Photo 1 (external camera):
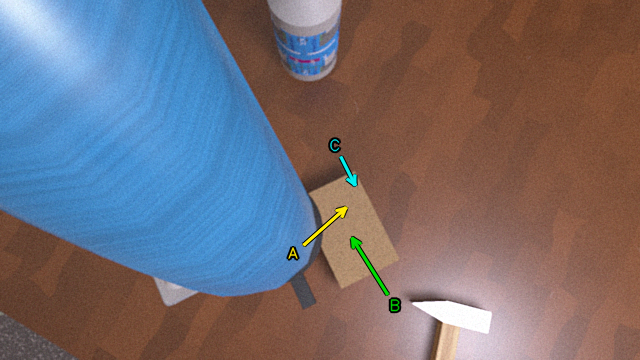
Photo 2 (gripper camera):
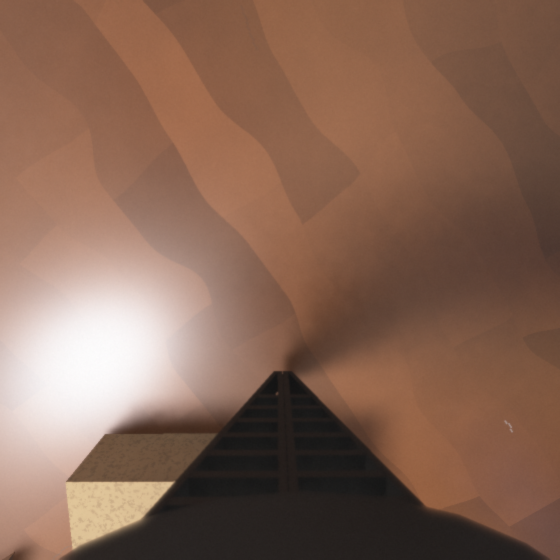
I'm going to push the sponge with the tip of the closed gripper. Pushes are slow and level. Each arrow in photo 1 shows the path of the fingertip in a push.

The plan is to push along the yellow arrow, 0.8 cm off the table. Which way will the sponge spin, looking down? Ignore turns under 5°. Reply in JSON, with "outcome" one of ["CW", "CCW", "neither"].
{"outcome": "CW"}
